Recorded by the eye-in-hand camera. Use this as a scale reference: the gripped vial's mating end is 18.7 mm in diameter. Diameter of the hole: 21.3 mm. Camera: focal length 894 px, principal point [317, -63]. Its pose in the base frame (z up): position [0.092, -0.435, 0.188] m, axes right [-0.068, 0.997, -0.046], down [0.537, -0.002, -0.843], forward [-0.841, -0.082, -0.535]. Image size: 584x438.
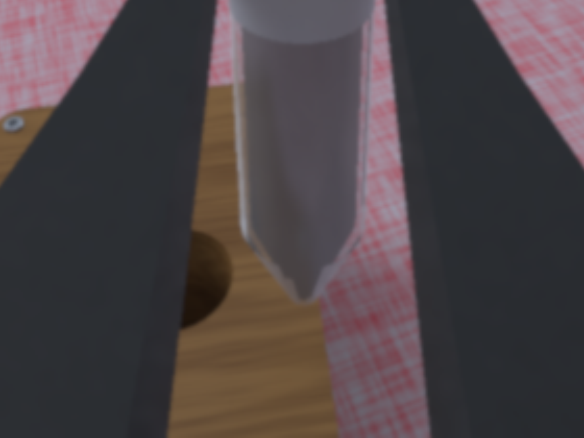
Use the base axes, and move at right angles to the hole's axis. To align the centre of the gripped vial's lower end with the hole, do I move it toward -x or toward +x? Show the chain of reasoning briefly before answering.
Move to the right ≈ -21.1 mm, along [-0.27, 0.96, 0.00]
Move further from the camera ≈ 15.3 mm, along [-0.96, -0.27, 0.00]
x: -21.1 × -0.27 + 15.3 × -0.96 = -9.0 mm
Answer: -x
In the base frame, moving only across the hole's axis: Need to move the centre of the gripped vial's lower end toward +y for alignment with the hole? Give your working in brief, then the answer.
Move to the right ≈ -21.1 mm, along [-0.27, 0.96, 0.00]
Move further from the camera ≈ 15.3 mm, along [-0.96, -0.27, 0.00]
y: -21.1 × 0.96 + 15.3 × -0.27 = -24.4 mm
Answer: no
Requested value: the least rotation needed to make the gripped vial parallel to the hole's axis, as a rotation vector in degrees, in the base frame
[3, 2, 0]
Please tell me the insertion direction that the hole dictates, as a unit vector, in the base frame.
[0.00, 0.00, -1.00]
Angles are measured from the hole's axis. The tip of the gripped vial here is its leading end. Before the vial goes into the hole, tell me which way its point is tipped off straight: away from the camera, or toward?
Toward
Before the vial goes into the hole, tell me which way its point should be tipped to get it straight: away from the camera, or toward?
Away
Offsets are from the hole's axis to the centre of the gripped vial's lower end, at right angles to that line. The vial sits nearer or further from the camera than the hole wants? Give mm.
Nearer, 15.3 mm.
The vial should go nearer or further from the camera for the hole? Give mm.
Further, 15.3 mm.
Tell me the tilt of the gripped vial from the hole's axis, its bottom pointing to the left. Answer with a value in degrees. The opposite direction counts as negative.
+3
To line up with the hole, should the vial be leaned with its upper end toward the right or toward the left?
Its upper end should be leaned toward the left.
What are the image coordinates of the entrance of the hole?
[172, 278]
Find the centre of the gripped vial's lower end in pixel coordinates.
[303, 292]
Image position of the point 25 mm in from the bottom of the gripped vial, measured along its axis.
[303, 178]
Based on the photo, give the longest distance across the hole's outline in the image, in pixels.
125
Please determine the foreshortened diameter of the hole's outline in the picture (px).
98
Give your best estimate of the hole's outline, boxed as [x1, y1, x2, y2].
[112, 229, 232, 332]
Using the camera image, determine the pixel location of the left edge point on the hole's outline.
[112, 290]
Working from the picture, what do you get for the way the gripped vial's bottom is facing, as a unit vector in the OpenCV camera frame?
[0.00, 0.86, 0.50]
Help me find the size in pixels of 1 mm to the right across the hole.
5.8
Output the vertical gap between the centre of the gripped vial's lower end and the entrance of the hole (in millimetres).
9.6
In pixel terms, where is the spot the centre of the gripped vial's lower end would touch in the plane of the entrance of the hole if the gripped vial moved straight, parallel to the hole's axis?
[306, 329]
